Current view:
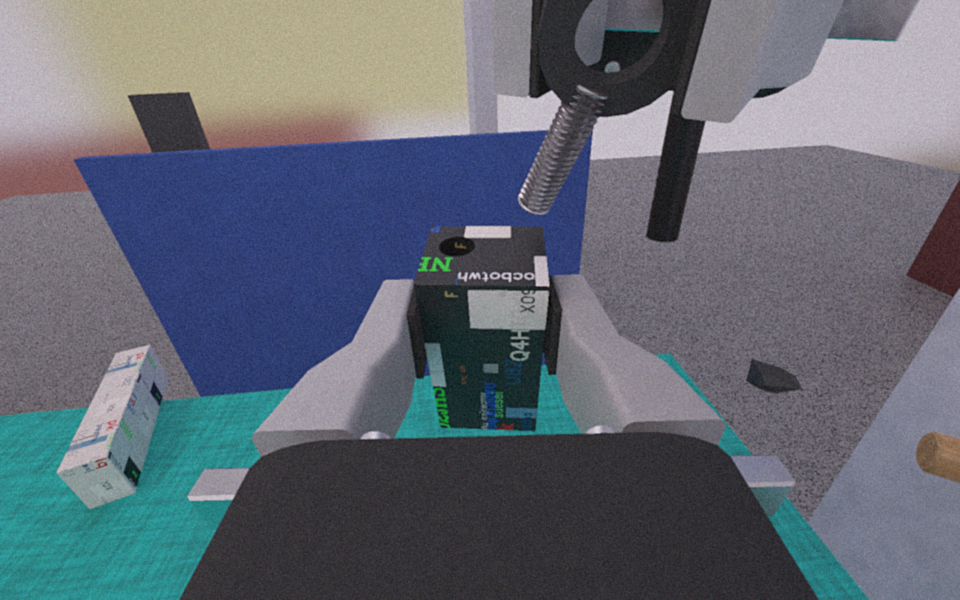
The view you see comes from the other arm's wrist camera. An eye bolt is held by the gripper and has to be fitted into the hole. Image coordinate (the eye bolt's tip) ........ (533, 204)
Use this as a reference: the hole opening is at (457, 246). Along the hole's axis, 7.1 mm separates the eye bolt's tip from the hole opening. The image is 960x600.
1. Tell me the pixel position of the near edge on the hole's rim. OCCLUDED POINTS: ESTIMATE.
(455, 256)
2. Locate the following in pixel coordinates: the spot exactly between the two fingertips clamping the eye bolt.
(606, 45)
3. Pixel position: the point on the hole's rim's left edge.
(438, 246)
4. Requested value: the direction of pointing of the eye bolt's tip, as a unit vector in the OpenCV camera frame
[-0.28, 0.59, 0.76]
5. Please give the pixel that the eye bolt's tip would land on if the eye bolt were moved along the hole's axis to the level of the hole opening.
(532, 225)
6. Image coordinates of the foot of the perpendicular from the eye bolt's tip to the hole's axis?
(455, 224)
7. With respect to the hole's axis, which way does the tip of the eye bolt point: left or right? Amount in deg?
Left, 19°
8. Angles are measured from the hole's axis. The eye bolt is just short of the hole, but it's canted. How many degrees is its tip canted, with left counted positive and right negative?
+19°
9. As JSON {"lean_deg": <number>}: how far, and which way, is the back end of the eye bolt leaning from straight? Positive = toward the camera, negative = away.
{"lean_deg": 11}
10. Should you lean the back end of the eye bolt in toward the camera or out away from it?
away
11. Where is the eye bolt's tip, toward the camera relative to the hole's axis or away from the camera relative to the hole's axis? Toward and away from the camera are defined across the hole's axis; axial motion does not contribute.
Away
